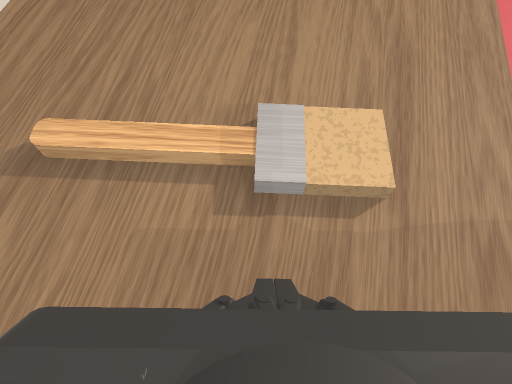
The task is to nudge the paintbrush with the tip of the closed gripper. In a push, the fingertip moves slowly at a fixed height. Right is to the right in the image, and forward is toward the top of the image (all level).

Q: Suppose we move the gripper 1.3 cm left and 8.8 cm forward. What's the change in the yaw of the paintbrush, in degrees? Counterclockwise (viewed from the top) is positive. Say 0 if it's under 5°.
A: 0

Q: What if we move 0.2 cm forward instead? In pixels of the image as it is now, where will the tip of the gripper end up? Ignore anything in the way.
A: [273, 284]
